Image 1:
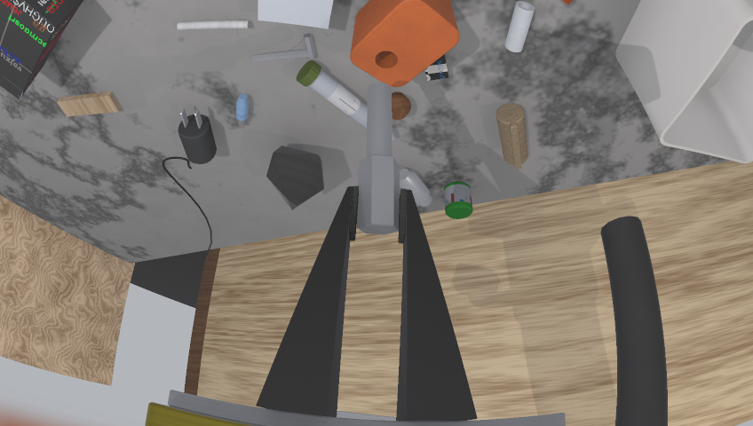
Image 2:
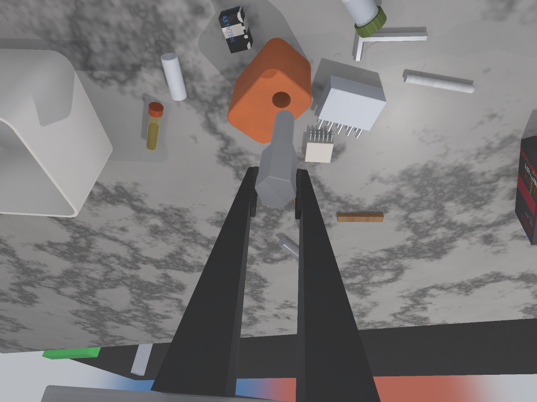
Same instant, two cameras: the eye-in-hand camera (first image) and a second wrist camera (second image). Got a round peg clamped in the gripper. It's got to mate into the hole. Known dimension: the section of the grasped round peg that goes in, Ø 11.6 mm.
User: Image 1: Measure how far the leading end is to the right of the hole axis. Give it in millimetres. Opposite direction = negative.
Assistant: -3.0
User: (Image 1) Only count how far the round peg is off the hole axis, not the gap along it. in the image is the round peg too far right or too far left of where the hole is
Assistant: too far left
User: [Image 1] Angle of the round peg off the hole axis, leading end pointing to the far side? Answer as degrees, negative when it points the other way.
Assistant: -11
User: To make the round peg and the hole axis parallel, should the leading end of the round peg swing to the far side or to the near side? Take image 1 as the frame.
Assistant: far side
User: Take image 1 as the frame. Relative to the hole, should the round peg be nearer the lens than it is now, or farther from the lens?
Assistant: Nearer
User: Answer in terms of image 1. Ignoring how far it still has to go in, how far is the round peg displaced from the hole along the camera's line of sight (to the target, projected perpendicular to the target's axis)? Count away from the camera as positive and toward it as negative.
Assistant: +1.8 mm
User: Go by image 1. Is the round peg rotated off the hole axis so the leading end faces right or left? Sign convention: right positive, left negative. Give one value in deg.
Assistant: -1
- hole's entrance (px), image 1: (386, 59)
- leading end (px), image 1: (379, 89)
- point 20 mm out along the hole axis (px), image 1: (385, 84)
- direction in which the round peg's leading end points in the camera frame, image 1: [0.02, -0.96, 0.26]
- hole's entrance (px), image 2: (281, 100)
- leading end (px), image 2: (284, 119)
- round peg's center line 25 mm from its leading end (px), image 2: (282, 140)
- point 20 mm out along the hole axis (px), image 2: (279, 119)
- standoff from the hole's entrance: 22.1 mm
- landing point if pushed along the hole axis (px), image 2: (286, 97)
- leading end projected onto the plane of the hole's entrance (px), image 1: (380, 62)
